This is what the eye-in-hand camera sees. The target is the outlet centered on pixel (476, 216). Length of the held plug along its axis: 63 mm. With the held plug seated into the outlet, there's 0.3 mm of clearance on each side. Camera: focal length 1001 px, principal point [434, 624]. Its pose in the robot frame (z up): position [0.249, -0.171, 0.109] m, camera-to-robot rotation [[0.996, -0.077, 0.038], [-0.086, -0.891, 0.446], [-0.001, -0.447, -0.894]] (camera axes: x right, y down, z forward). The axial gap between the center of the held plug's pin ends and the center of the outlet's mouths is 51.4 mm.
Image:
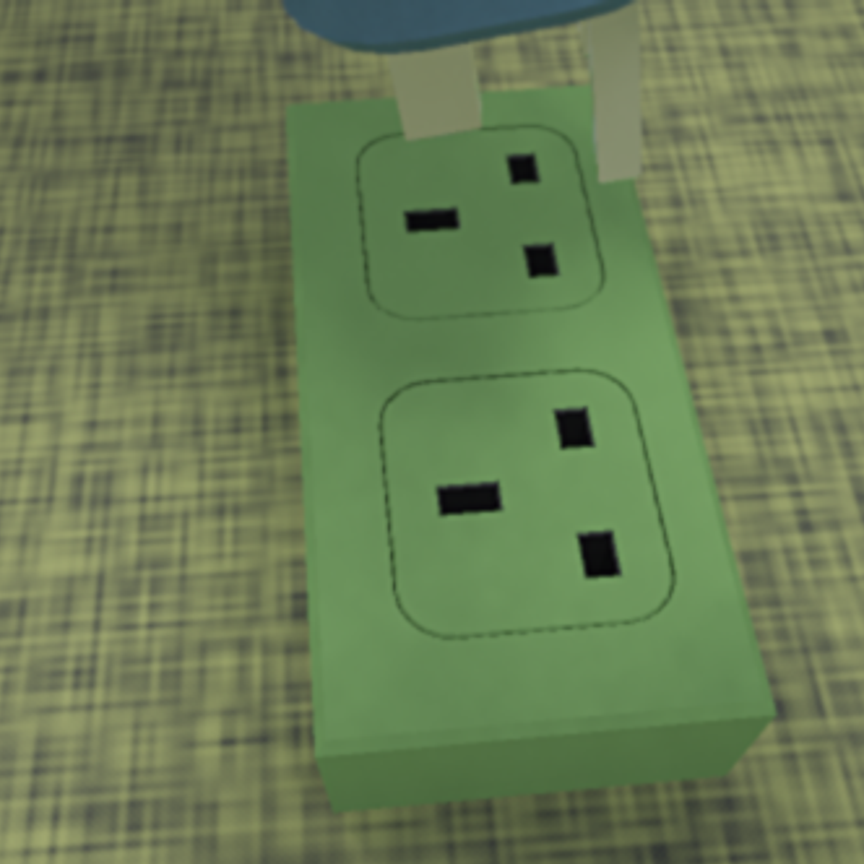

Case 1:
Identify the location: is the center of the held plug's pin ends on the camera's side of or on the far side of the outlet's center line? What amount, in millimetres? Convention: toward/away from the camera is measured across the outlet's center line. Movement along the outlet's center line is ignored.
camera's side, 43.5 mm
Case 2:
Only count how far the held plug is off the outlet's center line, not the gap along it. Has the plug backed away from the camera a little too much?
No
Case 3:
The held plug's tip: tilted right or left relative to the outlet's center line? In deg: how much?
right, 11°
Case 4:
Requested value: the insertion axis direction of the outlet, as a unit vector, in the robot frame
[0.00, 0.00, -1.00]
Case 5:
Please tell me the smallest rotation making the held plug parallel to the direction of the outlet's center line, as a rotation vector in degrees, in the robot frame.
[6, 10, 0]
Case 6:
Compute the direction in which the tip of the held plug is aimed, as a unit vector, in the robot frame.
[0.18, -0.11, -0.98]
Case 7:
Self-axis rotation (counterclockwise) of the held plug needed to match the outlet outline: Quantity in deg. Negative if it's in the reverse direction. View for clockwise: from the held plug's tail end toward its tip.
6
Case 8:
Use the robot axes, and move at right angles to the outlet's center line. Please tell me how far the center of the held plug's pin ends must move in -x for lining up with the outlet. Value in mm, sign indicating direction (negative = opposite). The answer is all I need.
-2.3
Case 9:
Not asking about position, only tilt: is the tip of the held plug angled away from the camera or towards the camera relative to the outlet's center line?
towards
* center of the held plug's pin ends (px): [515, 114]
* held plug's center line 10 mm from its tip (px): [503, 16]
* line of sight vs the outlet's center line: 49°
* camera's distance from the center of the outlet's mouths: 18.3 cm
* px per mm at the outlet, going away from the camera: 4.2
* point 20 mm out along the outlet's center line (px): [481, 109]
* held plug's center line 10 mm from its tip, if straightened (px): [523, 19]
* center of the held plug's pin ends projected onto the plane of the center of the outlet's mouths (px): [491, 424]
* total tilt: 12°
